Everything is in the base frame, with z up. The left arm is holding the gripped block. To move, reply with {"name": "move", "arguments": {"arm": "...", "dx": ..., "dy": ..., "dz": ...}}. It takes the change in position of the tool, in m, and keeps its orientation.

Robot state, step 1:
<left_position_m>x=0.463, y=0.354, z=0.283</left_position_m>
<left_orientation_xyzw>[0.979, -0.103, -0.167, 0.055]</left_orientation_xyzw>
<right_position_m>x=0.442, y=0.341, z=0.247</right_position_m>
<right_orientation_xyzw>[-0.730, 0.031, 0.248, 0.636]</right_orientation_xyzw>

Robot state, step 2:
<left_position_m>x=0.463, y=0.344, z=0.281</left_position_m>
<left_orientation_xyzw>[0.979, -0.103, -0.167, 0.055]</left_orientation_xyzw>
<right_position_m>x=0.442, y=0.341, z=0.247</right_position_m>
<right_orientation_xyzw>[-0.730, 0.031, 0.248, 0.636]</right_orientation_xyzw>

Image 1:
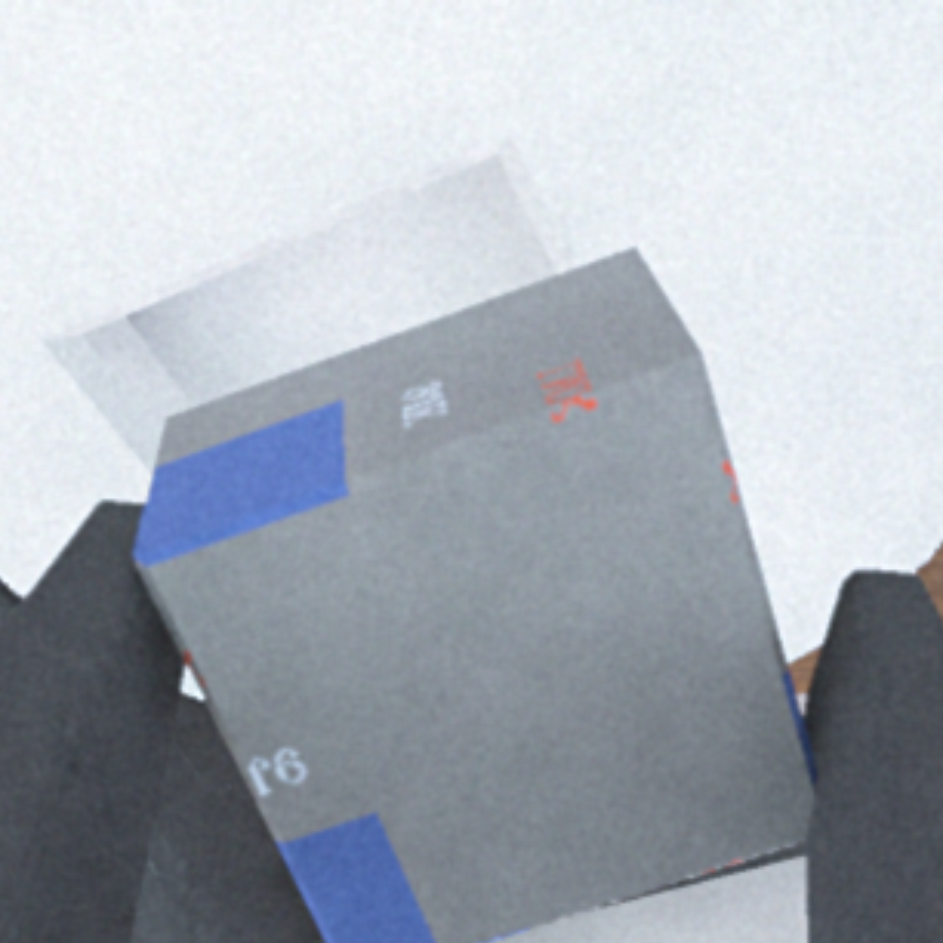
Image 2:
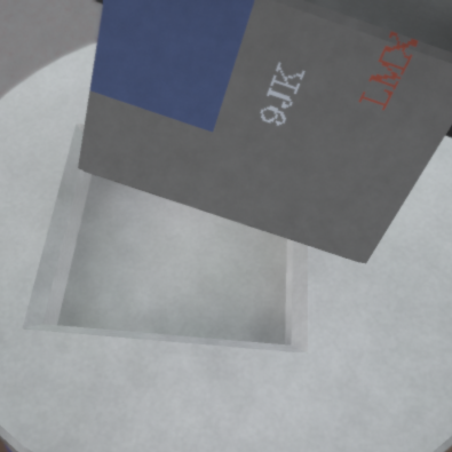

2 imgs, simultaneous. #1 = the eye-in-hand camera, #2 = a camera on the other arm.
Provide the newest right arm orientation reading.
[-0.730, 0.031, 0.248, 0.636]
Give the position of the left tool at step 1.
x=0.463, y=0.354, z=0.283
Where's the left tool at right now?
x=0.463, y=0.344, z=0.281
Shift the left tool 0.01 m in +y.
{"name": "move", "arguments": {"arm": "left", "dx": 0.000, "dy": 0.010, "dz": 0.000}}
